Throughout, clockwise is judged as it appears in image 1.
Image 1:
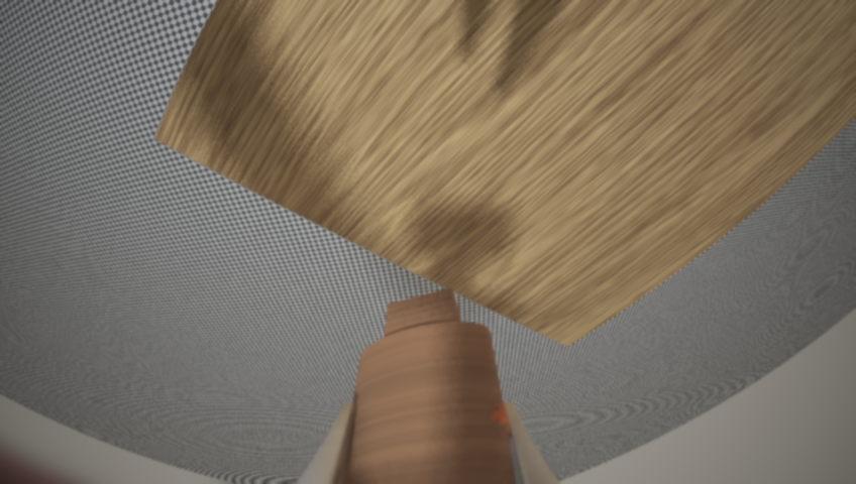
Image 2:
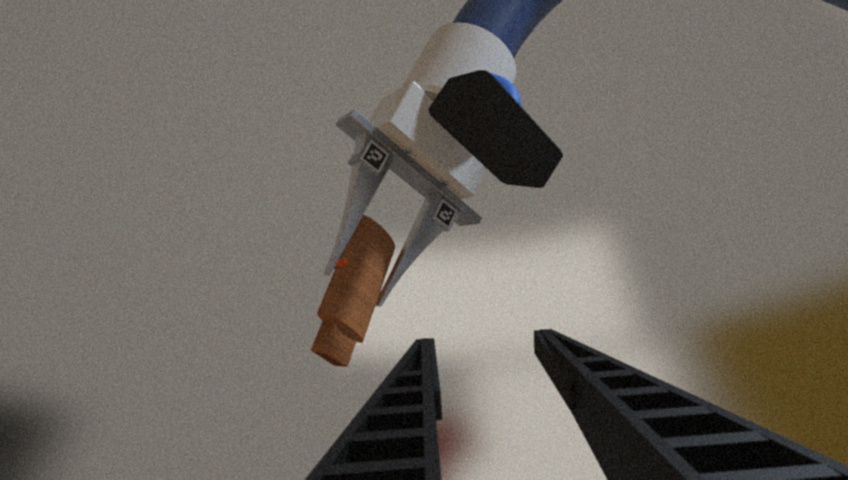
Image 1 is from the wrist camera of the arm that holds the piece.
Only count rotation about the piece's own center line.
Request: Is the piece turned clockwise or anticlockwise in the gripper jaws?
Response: anticlockwise
